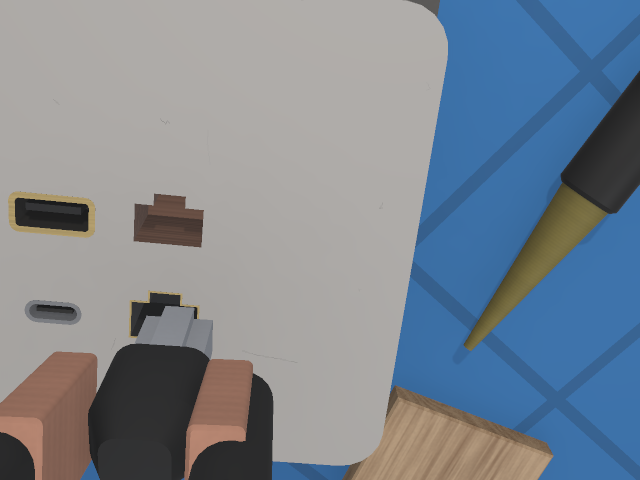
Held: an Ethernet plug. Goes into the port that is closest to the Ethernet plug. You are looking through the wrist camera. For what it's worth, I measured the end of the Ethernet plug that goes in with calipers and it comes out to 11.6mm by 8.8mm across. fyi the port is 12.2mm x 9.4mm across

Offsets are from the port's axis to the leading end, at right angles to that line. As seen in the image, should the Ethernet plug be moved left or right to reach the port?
Left
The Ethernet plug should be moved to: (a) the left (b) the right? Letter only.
a
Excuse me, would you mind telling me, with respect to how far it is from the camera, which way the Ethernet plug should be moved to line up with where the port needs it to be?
Farther from the camera
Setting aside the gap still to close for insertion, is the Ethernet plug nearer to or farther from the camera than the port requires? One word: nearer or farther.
nearer
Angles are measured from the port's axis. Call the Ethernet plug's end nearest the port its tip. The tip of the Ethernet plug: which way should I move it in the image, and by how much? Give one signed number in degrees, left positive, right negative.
2°
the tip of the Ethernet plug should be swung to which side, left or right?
left
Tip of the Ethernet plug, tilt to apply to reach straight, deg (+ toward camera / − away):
-3°
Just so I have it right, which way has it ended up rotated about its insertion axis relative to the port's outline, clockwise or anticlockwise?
Anticlockwise
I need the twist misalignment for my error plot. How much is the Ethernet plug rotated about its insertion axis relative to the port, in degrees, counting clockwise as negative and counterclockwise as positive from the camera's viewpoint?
2°
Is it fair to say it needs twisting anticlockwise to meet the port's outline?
No
